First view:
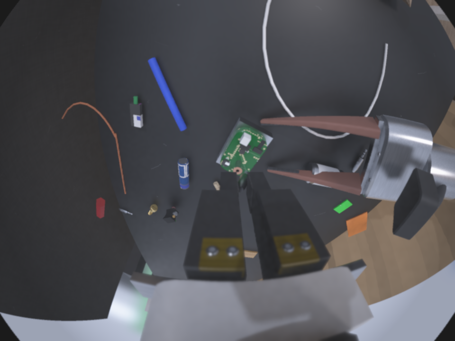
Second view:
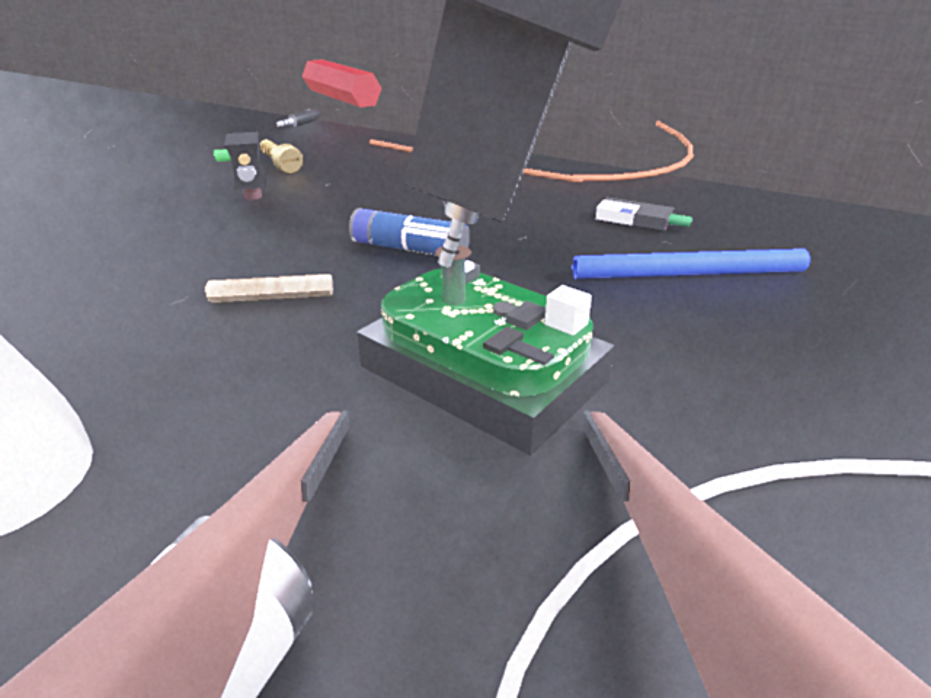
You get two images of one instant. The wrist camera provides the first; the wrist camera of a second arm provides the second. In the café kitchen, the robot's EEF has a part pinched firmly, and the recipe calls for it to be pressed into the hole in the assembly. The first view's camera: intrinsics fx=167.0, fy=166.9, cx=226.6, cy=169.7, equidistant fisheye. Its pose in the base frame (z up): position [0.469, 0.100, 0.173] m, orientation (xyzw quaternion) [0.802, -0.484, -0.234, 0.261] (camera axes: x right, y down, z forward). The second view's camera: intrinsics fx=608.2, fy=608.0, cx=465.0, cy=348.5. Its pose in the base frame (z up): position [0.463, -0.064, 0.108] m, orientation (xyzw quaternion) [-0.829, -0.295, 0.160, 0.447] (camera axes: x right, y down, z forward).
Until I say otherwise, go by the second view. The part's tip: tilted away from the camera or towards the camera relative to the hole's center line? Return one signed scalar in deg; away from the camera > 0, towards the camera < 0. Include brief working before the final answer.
If it were straight, the part would be seen about 65° from end-on
It's seen about 68° from end-on
Its back end leans 68 - 65 = 3° away from the camera, so its tip points towards the camera
=> -3
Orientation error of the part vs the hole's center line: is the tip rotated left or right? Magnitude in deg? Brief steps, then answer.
Tip at (443,265)
10 mm back along its center line: (455,230)
If it were straight, that would be at (443,229)
The difference has a component of 12.5 px right
At about 3.9 px/mm, that's 12.5 / 3.9 = 3.2 mm
Its back end leans asin(3.2 / 10) = 19° that way, so its tip points left
=> left, 19°
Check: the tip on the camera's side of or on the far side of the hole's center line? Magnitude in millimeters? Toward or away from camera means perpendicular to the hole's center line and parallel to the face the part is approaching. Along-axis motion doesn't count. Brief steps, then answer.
The second view: tip at (443,265), hole at (453,252)
The first view: tip at (246,171), hole at (237,170)
Let g be the gap along the axis, d the offset away from the second view's camera, and s the offset to the right in the second view
s ≈ -2.6 mm
In the second view it looks -3.3 mm out along the axis: 0.91 g + 0.41 d = -3.3
In the first view it looks 9.6 mm across the axis (right is positive): -0.95 d - 0.32 s = 9.6
Solving: g = 0.5 mm, d = -9.2 mm
=> camera's side, 9.2 mm
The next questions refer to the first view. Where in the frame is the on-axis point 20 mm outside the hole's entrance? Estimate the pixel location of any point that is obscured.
(236,183)
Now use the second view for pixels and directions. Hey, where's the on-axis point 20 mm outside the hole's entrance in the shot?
(452,181)
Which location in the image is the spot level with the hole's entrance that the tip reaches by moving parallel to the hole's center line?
(443,267)
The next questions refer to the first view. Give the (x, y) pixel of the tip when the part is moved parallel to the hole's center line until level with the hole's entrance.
(246,171)
